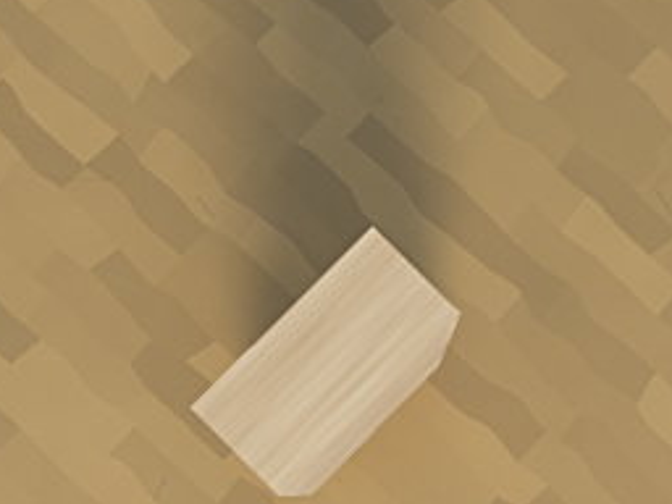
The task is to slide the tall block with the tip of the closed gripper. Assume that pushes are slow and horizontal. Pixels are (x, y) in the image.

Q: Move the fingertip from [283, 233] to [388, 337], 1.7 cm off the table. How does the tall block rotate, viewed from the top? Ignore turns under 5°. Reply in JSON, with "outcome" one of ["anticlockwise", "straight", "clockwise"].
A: {"outcome": "clockwise"}
